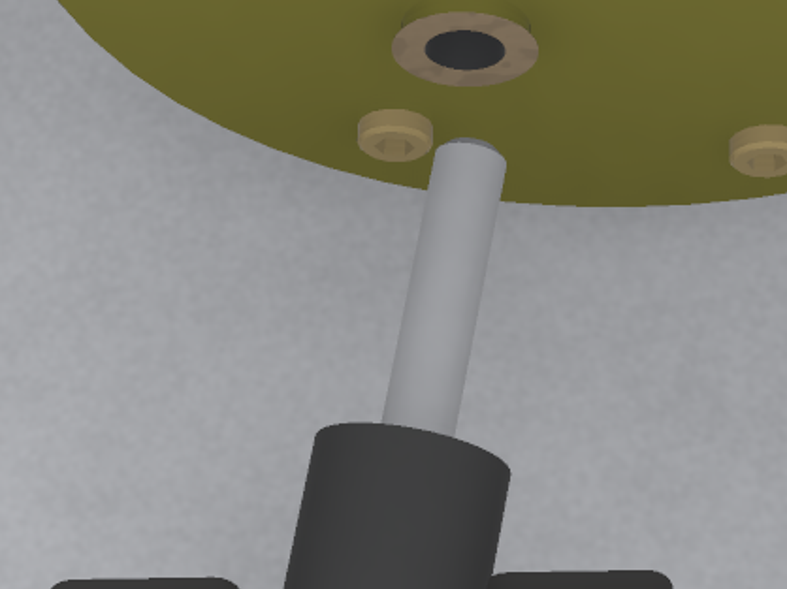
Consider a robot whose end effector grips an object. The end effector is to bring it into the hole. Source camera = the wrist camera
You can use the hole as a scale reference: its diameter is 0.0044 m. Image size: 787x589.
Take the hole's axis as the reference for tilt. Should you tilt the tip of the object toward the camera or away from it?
away

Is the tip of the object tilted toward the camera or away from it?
toward

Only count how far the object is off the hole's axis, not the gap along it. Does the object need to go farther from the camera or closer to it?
Closer to the camera, by 3.3 mm.

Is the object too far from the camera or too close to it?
Too far from the camera, by 3.3 mm.

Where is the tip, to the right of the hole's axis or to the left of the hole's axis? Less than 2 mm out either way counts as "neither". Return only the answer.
neither

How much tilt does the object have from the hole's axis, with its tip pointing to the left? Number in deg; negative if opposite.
-8

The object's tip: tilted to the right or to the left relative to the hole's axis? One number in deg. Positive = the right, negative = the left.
8
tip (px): [472, 148]
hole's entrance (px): [465, 50]
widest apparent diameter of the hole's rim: 81 px
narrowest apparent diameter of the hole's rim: 41 px
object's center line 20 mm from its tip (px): [405, 492]
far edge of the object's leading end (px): [472, 159]
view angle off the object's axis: 66°
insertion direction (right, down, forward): [0.04, -0.96, 0.29]
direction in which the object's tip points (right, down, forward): [0.19, -0.95, 0.24]
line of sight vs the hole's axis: 61°
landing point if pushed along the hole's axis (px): [475, 79]
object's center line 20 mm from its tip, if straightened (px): [460, 493]
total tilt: 9°
